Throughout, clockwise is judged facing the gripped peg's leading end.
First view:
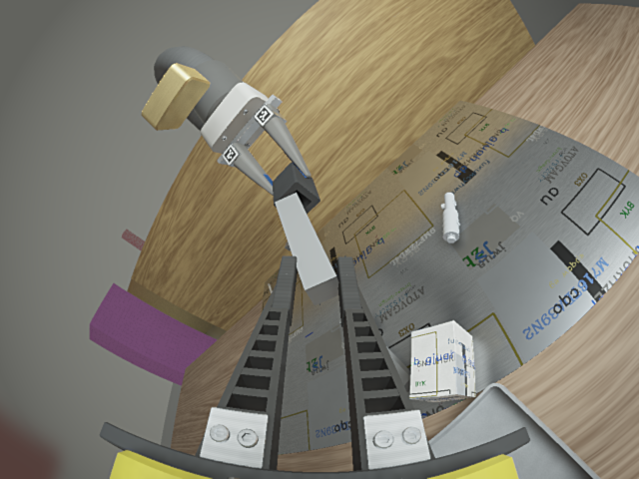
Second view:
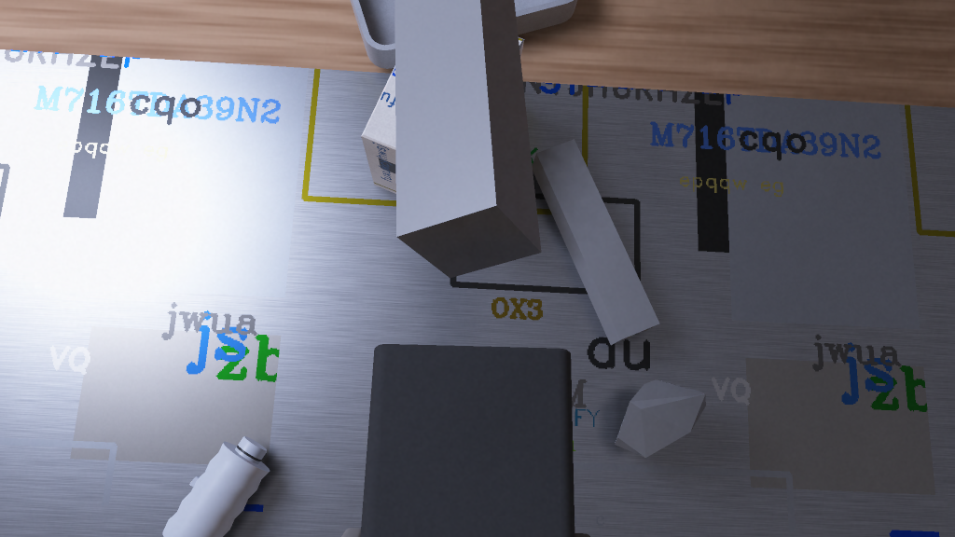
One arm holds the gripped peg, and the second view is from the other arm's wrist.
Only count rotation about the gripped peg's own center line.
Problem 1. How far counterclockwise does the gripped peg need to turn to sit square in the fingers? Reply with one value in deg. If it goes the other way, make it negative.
18
